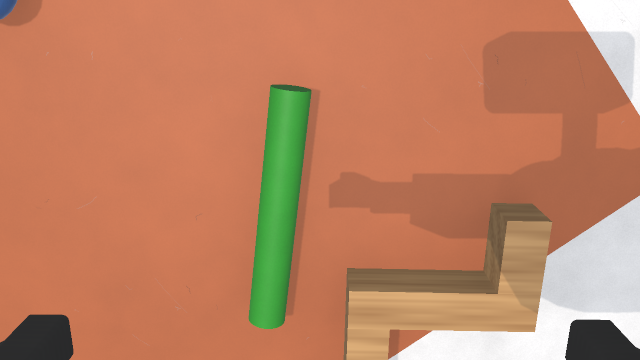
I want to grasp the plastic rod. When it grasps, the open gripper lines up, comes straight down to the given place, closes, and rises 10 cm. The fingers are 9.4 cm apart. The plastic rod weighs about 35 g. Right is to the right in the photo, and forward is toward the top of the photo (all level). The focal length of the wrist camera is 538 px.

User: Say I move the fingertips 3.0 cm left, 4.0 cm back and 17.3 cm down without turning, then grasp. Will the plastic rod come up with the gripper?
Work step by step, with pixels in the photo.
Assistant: Open fingertips: [173, 210] and [354, 211]
Their height above the table: 0.7 cm
Way in: clear.
The fingers overlap it by 1.3 cm from their tips.
Width at the pads: 2.0 cm
Once gripped, the pads press on it about 5° from head-on.
Weight: about 35 g
Center of mass: [278, 211], 0.1 cm horizontally from the middle of where it's gripped
The pads can hold that.
Answer: Yes

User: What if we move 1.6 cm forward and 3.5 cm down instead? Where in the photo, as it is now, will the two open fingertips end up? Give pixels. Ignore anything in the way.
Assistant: [126, 194] and [513, 198]

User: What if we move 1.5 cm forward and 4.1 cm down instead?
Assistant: [135, 192] and [505, 195]

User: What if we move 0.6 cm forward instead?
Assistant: [67, 305] and [571, 309]
